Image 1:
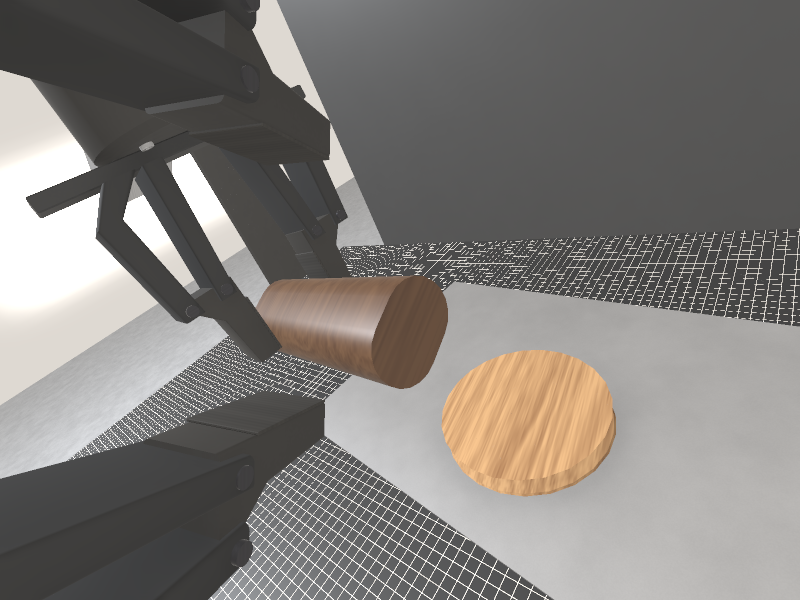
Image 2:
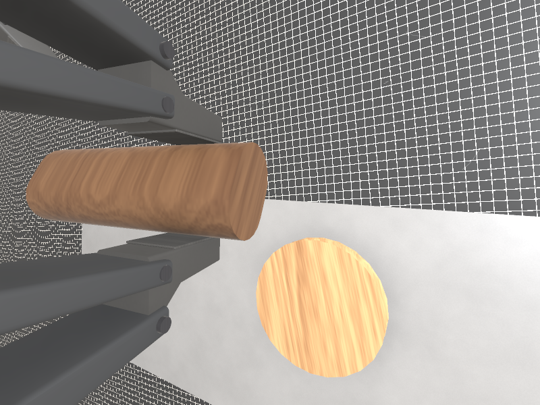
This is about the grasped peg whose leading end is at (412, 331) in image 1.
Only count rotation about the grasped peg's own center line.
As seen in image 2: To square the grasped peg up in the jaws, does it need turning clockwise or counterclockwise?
Counterclockwise

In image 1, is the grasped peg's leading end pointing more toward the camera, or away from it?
Toward
